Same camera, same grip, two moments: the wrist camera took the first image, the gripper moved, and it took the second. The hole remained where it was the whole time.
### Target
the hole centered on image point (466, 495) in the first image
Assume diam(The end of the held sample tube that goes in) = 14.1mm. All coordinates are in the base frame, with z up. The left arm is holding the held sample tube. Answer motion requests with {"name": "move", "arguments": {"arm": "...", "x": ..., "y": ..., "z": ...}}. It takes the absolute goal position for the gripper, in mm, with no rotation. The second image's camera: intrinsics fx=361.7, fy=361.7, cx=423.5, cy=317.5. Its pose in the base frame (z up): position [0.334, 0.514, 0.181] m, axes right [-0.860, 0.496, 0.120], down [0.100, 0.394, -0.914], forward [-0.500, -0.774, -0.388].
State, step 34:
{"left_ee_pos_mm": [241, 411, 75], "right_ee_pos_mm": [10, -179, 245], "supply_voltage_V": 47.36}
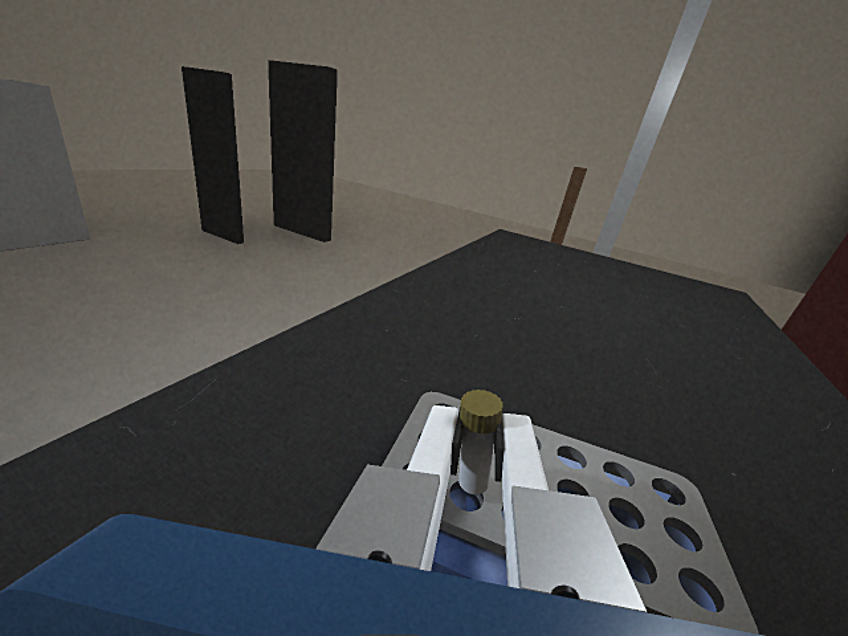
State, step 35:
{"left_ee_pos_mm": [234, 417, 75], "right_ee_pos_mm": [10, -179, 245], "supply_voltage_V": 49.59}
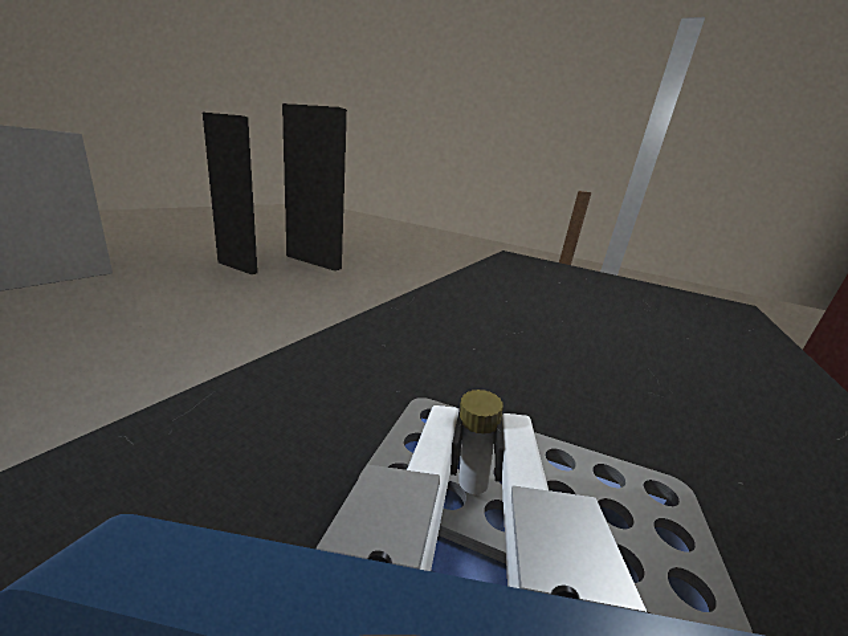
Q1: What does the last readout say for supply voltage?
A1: 49.59 V

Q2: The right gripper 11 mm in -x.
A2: {"name": "move", "arguments": {"arm": "right", "x": -1, "y": -179, "z": 245}}
